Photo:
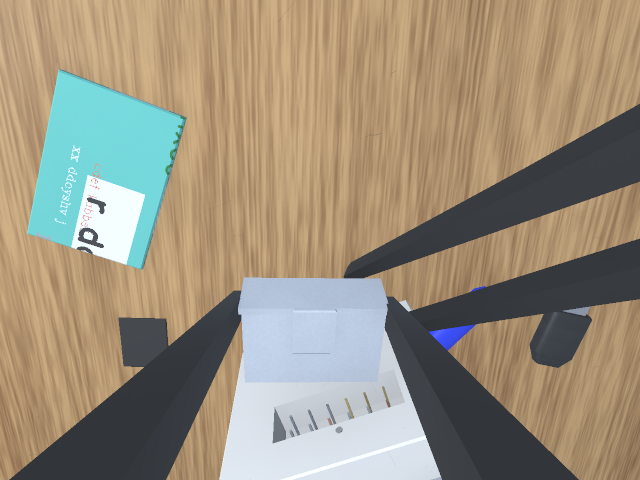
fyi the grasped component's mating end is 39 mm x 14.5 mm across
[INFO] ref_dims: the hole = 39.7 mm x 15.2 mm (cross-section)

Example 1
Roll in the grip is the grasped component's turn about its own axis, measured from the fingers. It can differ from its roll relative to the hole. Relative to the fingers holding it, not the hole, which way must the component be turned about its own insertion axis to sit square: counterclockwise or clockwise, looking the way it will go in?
Clockwise

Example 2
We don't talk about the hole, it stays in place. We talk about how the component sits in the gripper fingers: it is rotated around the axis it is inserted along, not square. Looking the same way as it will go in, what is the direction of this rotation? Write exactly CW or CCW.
CCW

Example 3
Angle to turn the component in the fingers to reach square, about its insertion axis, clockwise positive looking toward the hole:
+3°

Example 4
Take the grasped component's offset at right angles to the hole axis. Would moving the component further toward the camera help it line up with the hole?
Yes

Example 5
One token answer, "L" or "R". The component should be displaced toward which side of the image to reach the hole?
R

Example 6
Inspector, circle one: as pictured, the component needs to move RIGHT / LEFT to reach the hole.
Right

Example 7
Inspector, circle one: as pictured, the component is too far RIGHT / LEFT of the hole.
Left

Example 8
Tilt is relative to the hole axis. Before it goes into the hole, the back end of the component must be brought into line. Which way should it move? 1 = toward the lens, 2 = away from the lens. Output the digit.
2

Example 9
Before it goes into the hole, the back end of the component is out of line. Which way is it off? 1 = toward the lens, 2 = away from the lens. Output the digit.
1

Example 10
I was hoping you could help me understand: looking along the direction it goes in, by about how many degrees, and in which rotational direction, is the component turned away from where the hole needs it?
2° clockwise

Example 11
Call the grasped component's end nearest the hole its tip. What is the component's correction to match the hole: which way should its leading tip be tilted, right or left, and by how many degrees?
Right, 18 degrees
